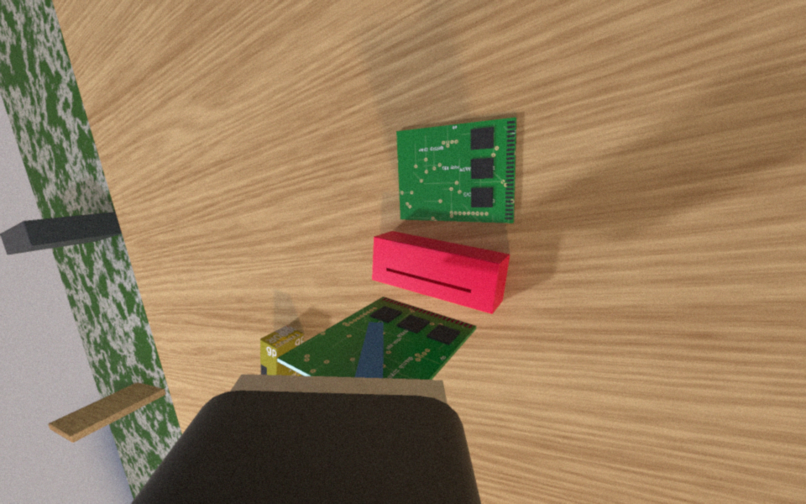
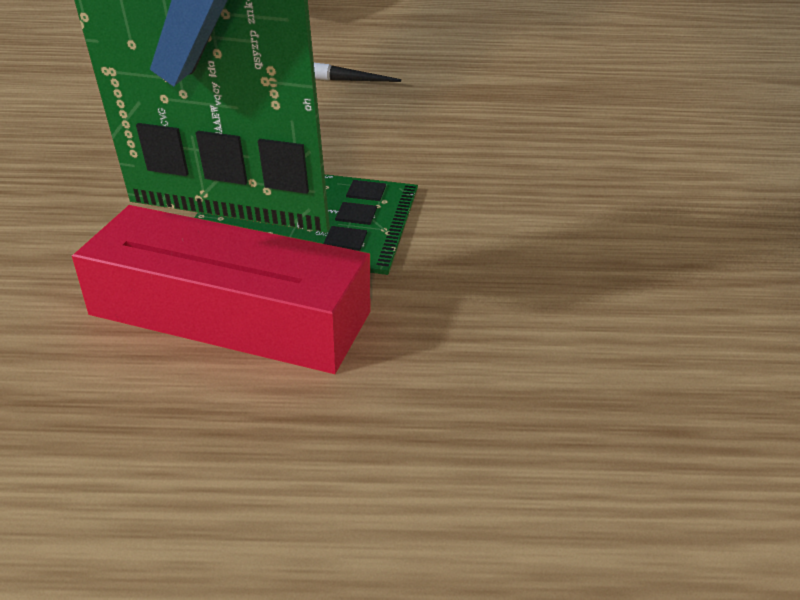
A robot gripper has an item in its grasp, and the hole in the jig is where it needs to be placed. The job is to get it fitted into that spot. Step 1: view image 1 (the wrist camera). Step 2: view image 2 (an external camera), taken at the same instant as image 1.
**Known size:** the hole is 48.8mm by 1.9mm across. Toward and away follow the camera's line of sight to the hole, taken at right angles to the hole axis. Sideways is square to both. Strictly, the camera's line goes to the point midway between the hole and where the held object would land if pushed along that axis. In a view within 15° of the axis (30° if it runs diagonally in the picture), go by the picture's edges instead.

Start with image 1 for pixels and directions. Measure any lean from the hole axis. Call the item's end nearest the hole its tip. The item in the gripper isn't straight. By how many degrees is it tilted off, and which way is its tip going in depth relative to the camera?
3°, tip toward the camera

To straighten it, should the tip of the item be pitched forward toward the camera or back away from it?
The tip should be pitched back away from the camera.

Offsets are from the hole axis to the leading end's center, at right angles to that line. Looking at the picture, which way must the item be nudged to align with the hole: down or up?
Up

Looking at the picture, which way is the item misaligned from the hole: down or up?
Down

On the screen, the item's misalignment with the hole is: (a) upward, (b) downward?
(b) downward

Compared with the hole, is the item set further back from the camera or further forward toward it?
Further forward

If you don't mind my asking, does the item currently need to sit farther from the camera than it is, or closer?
farther

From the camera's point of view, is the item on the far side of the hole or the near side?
The near side
